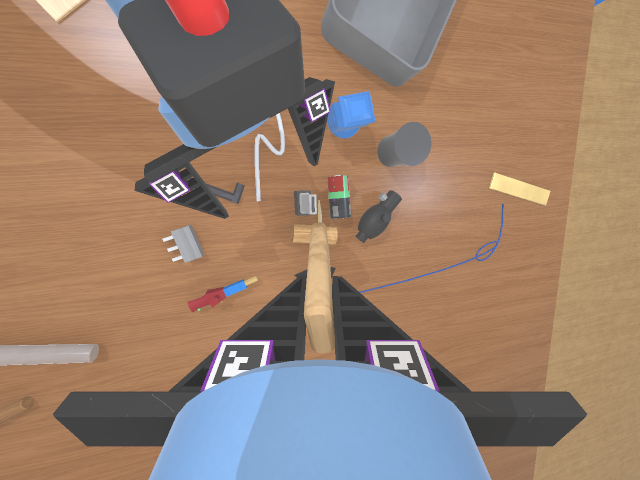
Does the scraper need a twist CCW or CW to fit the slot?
It needs a 9° twist CW.
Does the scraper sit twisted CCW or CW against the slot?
It sits twisted 9° CCW.
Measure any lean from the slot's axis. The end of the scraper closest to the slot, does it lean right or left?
It leans right.
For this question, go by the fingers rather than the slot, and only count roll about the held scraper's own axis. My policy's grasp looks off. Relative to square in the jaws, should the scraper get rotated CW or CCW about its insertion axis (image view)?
CW
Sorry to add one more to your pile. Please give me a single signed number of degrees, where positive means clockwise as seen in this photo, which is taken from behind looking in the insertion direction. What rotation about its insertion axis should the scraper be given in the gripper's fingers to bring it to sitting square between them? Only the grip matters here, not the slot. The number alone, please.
9
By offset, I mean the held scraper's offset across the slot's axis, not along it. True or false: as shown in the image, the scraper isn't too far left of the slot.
True
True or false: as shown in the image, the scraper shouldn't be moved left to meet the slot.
False
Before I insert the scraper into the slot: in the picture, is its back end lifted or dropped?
Dropped
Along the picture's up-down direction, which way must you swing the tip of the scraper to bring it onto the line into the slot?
Downward
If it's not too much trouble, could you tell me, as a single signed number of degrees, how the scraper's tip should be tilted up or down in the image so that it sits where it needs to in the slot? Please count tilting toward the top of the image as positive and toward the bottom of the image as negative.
-15°
